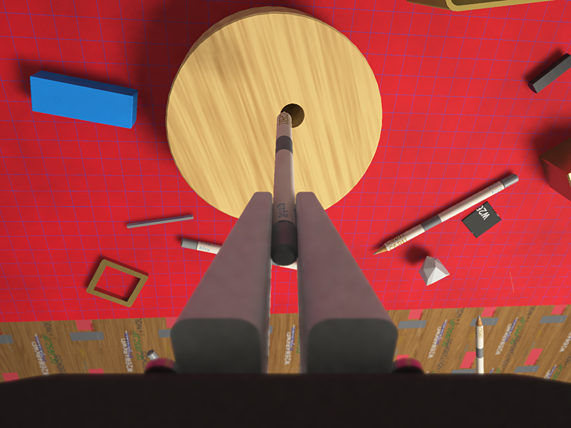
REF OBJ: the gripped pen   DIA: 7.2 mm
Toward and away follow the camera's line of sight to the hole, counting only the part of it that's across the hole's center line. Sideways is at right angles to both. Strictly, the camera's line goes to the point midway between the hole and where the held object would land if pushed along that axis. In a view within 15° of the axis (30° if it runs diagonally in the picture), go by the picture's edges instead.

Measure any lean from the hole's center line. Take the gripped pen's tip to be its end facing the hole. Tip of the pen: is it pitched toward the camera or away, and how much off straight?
Away, 2.4°

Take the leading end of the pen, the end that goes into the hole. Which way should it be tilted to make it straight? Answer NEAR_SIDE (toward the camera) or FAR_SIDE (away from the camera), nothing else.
NEAR_SIDE

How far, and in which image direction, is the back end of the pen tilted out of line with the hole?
5.7° to the left

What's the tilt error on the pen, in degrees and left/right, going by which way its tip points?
5.7° right

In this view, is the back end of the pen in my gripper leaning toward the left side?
Yes

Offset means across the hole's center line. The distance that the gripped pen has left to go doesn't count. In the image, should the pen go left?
No

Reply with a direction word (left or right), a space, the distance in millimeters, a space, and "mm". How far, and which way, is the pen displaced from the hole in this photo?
left 3.4 mm

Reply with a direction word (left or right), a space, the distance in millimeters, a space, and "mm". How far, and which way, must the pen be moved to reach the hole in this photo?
right 3.4 mm

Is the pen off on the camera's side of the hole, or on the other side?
the camera's side
